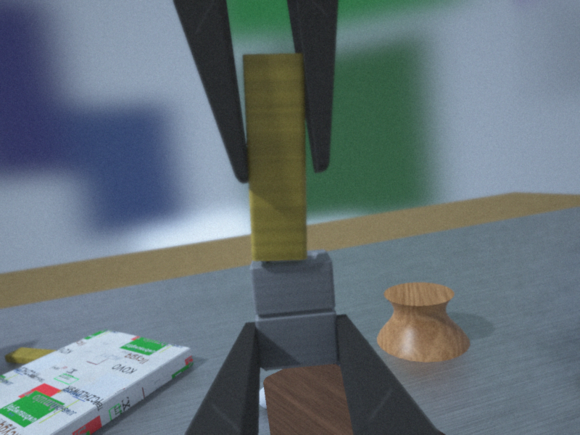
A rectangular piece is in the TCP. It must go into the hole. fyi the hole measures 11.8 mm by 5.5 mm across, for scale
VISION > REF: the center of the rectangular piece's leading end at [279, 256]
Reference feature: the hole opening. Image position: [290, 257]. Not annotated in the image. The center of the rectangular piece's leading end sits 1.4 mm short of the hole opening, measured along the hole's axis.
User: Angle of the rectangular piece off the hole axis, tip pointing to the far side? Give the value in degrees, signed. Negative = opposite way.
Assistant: 5
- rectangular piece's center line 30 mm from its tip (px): [275, 110]
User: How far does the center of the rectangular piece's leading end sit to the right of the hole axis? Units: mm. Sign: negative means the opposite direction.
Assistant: -2
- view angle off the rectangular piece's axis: 72 degrees
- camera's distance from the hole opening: 8.4 cm
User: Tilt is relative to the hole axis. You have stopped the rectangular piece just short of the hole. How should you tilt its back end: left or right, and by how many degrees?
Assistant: Left, 3°
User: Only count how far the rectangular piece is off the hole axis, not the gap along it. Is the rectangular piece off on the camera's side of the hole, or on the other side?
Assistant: the camera's side
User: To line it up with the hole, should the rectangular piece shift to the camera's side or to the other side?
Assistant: the other side
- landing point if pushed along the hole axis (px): [280, 262]
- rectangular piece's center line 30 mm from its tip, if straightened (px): [266, 112]
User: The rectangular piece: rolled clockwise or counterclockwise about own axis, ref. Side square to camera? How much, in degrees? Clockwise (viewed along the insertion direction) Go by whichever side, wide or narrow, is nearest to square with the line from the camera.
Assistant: 0 degrees
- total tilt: 6 degrees
